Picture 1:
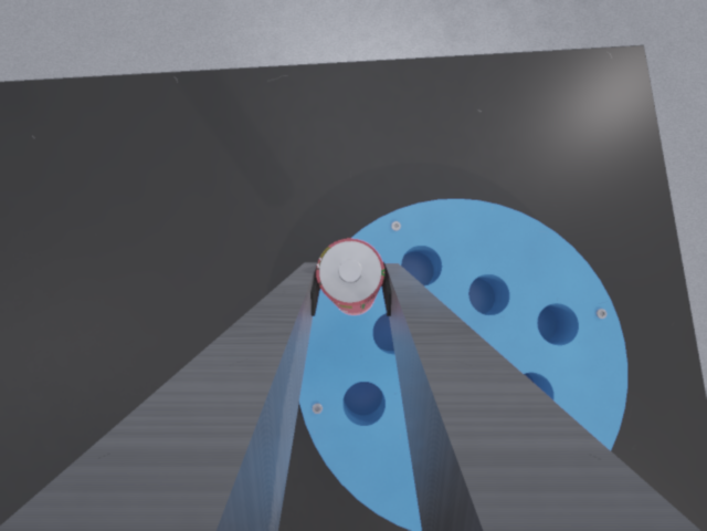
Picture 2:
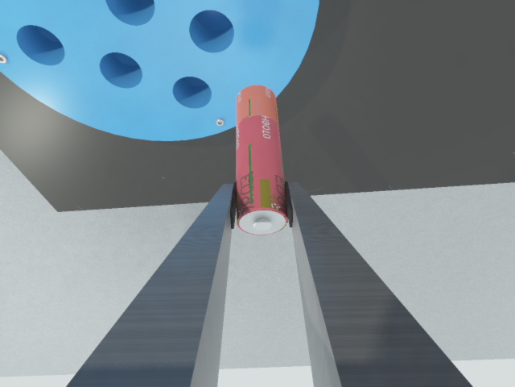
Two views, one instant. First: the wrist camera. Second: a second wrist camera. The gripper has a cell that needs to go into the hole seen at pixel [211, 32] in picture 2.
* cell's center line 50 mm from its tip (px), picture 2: (260, 188)
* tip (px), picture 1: (354, 294)
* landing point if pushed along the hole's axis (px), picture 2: (255, 64)
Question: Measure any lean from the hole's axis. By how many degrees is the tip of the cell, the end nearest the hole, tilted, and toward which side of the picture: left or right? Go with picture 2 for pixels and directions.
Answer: 2° to the left
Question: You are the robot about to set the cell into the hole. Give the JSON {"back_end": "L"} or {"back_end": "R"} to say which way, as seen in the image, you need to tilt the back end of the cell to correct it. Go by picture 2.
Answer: {"back_end": "L"}
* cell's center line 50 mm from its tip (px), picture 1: (351, 278)
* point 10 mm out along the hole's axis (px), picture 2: (210, 44)
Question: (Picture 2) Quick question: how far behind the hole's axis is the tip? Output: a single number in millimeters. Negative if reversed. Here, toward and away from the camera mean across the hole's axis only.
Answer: 15.3
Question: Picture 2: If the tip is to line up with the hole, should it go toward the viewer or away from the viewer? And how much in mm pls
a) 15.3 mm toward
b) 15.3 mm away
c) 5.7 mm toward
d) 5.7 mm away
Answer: a
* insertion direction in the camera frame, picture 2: [-0.01, -0.79, 0.62]
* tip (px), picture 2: (256, 100)
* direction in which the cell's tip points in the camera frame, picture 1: [0.02, 0.17, 0.99]
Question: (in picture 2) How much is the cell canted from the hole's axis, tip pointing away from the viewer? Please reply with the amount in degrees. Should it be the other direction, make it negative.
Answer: -2
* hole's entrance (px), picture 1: (393, 332)
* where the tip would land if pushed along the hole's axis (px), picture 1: (353, 297)
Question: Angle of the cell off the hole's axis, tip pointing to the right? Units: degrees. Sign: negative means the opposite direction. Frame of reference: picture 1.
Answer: 1
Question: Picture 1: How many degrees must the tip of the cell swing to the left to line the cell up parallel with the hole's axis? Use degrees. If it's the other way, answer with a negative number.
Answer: 1
